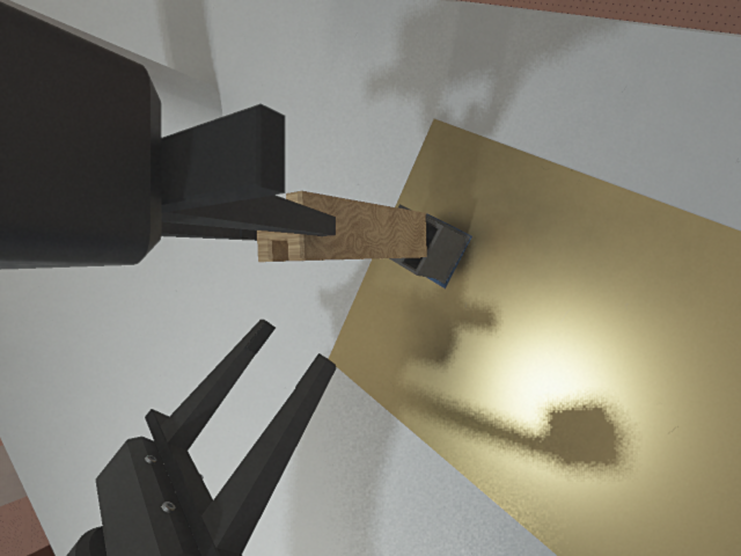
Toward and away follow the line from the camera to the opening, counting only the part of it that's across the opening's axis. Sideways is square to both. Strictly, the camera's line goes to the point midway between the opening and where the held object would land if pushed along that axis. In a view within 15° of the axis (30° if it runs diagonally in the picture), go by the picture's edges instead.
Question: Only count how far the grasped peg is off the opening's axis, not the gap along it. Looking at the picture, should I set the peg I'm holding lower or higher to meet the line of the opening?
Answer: lower

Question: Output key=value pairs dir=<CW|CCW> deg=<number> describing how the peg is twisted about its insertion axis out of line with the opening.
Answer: dir=CCW deg=29

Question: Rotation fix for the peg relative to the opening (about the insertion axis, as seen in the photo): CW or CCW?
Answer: CW

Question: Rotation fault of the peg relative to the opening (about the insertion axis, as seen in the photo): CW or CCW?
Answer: CCW

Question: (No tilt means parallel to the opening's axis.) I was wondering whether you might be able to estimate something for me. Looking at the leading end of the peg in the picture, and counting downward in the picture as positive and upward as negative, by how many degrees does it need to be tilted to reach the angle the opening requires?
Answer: +8°

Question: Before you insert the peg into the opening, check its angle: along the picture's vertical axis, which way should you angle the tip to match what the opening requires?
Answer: Down
